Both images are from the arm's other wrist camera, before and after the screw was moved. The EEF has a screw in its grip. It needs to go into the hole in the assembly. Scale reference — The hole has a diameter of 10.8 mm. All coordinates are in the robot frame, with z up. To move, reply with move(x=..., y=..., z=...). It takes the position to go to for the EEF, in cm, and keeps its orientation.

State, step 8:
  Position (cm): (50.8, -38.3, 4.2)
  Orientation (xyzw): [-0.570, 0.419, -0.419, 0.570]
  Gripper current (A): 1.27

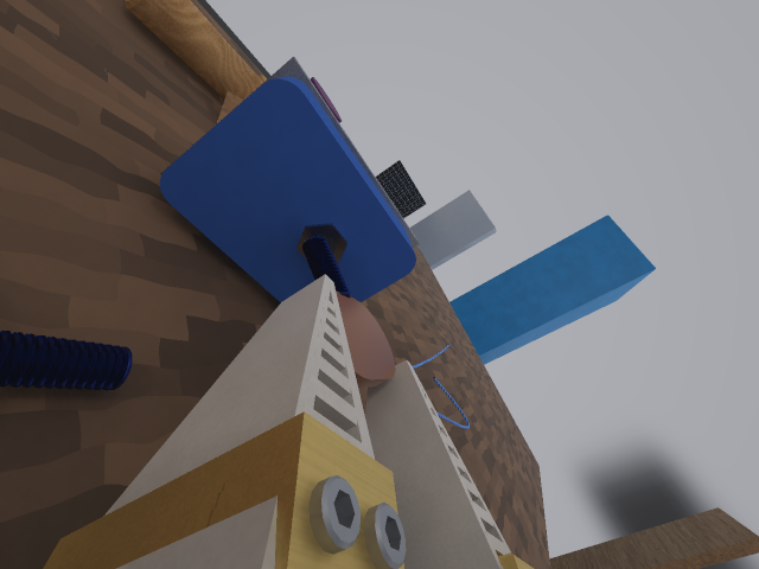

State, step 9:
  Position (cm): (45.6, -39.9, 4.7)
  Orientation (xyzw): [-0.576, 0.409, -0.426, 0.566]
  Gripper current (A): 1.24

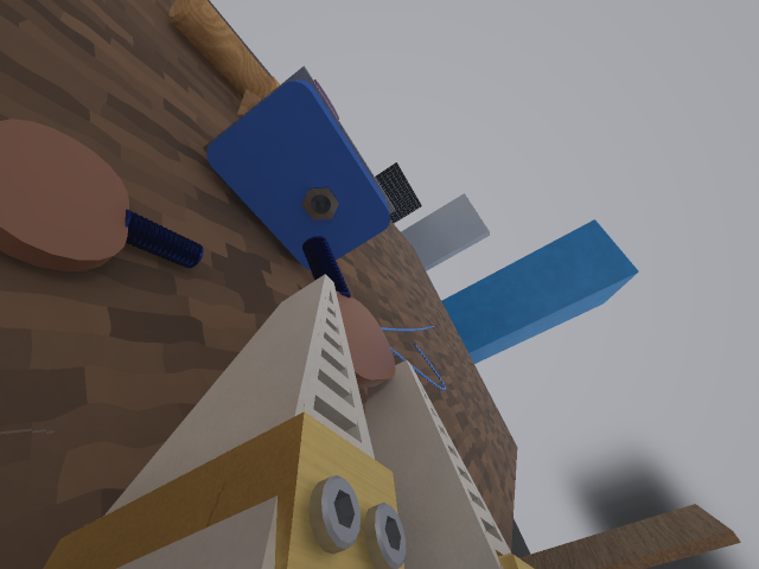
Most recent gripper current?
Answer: 1.24 A
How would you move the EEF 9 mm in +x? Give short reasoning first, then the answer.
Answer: Now at (45.6, -39.9, 4.7)
Move by (0.9, 0.0, 0.0)
x: 45.6 + 0.9 = 46.5
y: -39.9 + 0.0 = -39.9
z: 4.7 + 0.0 = 4.7
=> move(x=46.5, y=-39.9, z=4.7)
